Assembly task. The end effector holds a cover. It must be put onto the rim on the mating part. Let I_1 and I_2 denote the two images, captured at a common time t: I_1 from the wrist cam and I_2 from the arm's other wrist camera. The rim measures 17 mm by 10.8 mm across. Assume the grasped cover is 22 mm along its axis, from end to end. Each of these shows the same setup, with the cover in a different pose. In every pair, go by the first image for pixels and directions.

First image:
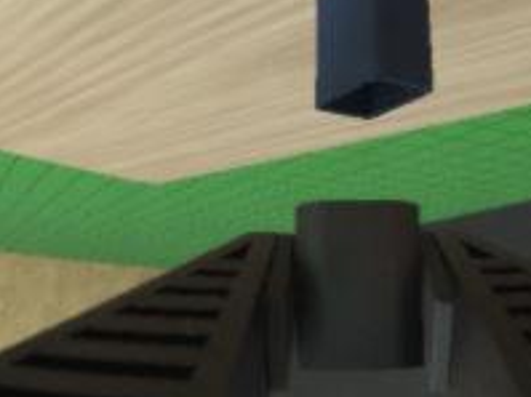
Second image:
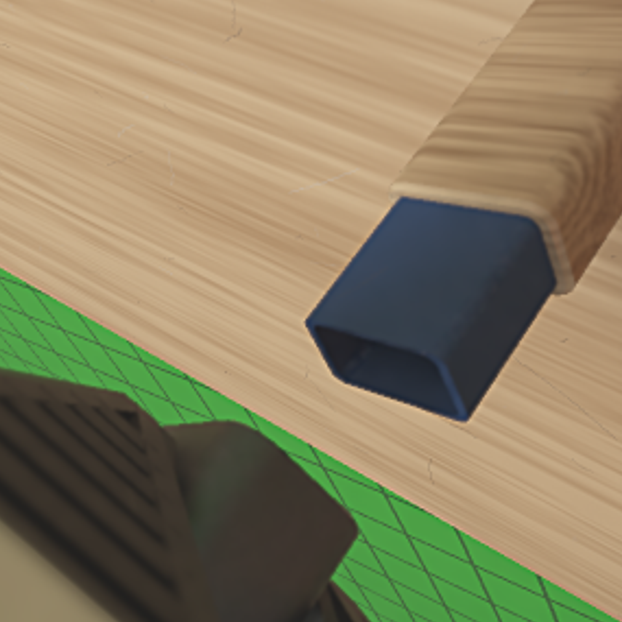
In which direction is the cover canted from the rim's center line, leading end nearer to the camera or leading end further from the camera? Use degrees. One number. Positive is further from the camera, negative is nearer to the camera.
0
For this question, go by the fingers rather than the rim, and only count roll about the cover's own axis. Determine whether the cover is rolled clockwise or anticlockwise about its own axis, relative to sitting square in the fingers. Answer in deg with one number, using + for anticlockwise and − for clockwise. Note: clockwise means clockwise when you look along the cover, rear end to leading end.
-3
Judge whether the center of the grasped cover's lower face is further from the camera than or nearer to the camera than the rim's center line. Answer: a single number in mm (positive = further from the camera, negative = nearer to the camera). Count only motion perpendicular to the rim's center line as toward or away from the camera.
+4.1
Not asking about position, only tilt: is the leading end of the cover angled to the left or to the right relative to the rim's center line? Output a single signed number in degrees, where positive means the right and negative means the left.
-1
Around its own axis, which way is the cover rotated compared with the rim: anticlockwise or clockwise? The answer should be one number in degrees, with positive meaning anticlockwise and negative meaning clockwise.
+29
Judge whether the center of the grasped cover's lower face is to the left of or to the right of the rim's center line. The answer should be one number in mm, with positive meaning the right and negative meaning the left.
-3.0
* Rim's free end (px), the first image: [372, 100]
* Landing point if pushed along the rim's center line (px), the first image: [352, 109]
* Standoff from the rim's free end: 16.1 mm

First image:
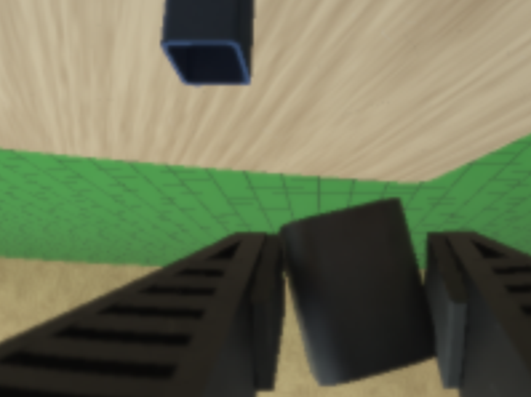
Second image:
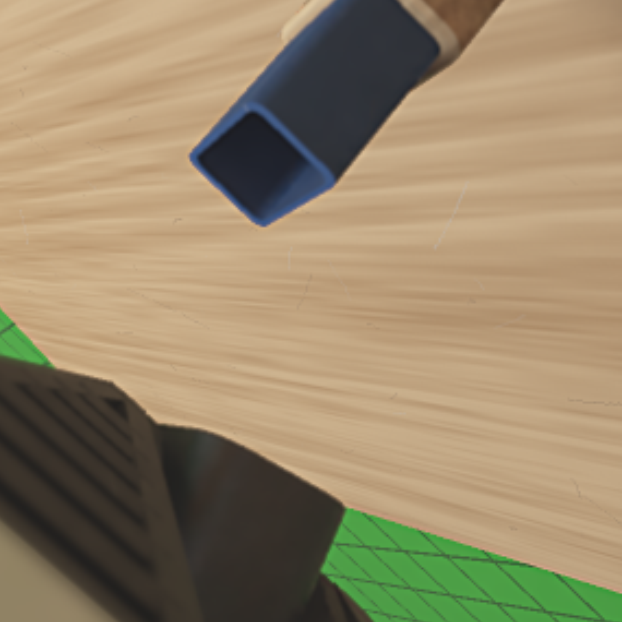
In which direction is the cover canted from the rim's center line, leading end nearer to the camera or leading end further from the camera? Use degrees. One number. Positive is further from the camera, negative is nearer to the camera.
-3
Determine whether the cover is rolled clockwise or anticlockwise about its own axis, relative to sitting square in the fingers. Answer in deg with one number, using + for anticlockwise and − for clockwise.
-7
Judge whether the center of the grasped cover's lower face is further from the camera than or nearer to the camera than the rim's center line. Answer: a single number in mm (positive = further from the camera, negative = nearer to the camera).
+6.4
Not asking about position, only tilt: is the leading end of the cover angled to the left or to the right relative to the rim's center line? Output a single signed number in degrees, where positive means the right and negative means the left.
-14
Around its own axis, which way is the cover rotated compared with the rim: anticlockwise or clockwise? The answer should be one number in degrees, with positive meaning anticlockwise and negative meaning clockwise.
-6
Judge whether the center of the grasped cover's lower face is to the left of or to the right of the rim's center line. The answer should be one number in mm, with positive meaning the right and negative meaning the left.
+18.5
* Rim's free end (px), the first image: [208, 65]
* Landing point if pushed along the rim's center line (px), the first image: [334, 84]
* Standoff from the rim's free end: 20.3 mm

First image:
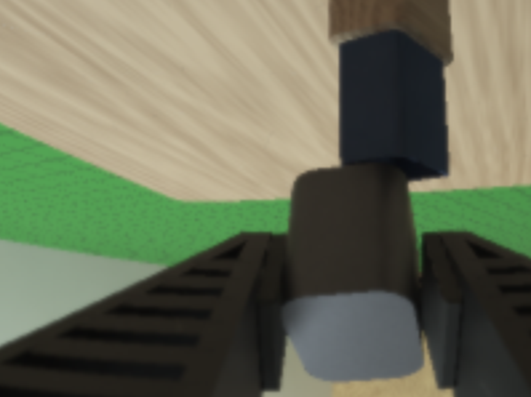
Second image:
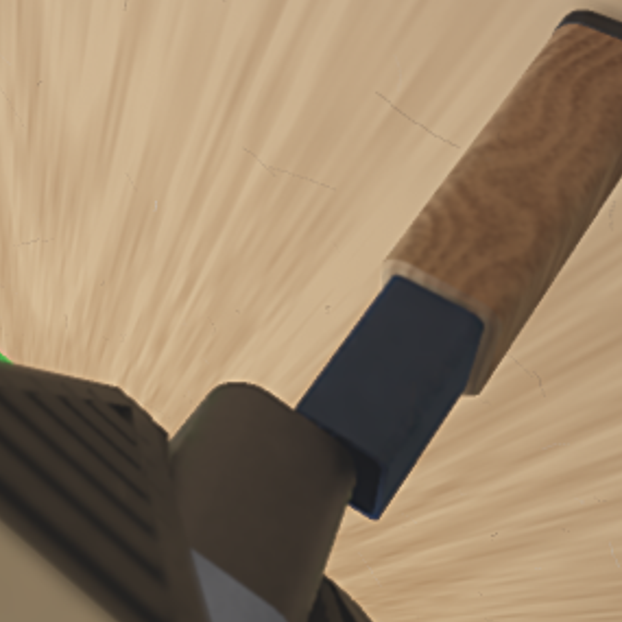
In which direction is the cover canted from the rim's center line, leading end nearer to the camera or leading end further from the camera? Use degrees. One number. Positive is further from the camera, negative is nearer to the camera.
+31
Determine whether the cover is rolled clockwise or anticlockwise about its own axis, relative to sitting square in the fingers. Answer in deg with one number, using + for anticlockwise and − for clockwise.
+11
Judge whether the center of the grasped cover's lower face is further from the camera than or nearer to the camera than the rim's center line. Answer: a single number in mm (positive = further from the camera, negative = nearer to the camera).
+4.0
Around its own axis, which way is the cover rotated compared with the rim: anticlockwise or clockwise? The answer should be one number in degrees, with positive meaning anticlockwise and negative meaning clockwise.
-21
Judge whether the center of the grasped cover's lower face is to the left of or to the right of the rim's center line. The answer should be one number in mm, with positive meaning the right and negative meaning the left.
-6.0
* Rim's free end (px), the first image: [397, 170]
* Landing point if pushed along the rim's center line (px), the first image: [357, 177]
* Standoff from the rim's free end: 6.2 mm

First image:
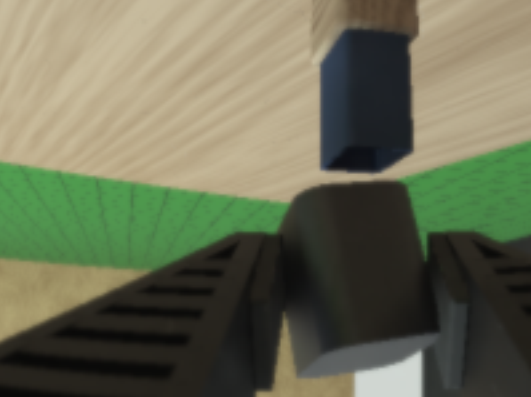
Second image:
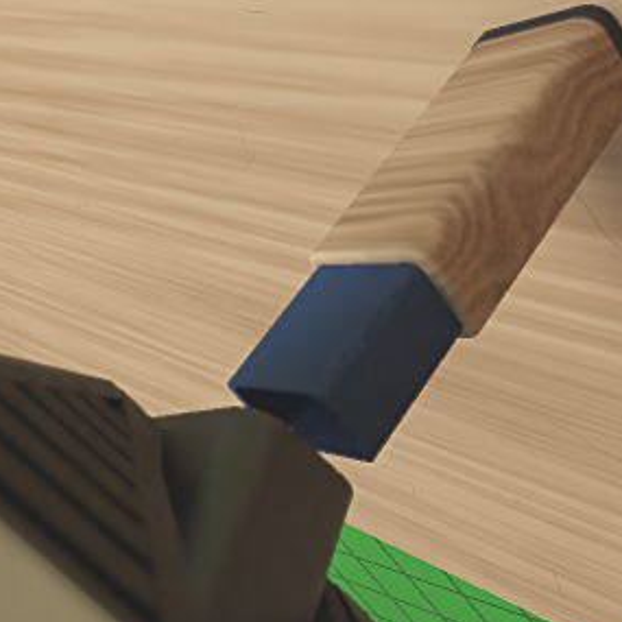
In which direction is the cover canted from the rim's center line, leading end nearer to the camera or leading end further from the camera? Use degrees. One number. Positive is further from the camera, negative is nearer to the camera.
+12
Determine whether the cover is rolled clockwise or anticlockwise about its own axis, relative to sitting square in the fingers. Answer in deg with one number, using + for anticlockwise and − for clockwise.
-15
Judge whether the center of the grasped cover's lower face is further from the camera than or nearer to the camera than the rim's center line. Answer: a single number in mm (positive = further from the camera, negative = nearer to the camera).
-3.9
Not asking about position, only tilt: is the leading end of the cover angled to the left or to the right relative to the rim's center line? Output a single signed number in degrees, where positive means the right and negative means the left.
-11
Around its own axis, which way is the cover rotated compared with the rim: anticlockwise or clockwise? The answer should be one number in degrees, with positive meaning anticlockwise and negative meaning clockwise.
0
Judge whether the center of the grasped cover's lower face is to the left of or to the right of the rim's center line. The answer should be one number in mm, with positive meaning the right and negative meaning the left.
-4.2
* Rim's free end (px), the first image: [364, 160]
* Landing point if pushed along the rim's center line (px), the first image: [336, 155]
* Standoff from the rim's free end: 9.1 mm
